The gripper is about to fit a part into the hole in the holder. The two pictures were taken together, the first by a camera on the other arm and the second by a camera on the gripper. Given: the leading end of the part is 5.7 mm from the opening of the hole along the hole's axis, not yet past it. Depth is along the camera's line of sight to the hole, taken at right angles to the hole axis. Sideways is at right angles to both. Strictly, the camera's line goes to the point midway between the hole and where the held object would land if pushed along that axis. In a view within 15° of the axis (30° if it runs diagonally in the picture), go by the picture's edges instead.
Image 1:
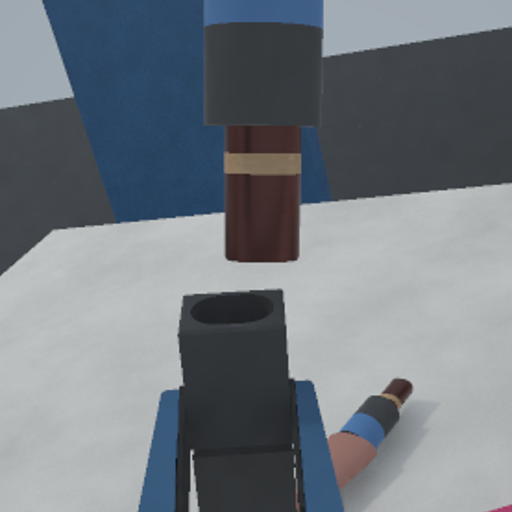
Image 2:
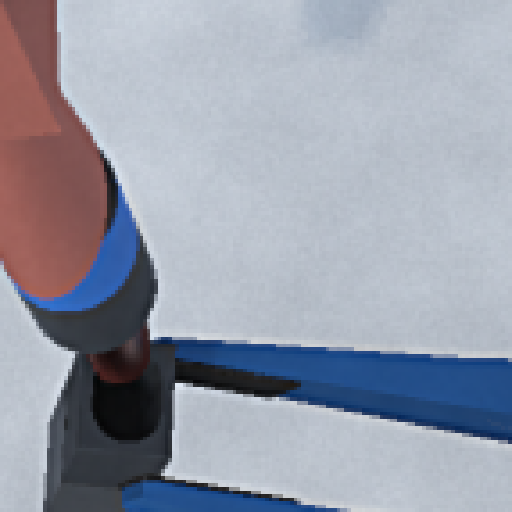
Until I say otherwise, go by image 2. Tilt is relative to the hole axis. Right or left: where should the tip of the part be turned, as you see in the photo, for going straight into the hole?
left
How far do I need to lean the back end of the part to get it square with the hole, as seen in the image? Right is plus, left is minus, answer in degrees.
18°
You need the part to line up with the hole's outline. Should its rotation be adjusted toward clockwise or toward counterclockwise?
It should be adjusted toward clockwise.
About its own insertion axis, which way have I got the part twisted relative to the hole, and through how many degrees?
Counterclockwise, through 6 degrees.
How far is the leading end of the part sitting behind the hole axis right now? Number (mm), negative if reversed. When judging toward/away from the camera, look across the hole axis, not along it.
3.2
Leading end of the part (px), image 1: [262, 259]
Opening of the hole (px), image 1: [232, 308]
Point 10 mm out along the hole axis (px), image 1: [225, 234]
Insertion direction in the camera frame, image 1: [0.05, 0.90, 0.44]
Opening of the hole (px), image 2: [127, 395]
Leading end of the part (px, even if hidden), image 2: [120, 343]
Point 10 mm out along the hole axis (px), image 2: [139, 372]
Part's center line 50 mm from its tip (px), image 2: [18, 142]
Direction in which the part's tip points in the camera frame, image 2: [0.28, 0.47, 0.84]
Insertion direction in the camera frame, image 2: [-0.01, 0.40, 0.92]
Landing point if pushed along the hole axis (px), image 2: [114, 357]
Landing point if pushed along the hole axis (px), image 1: [265, 300]
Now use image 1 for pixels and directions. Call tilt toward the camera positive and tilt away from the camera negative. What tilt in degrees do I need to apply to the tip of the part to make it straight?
-17°
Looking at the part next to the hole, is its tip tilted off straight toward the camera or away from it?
Its tip is tilted off toward the camera.
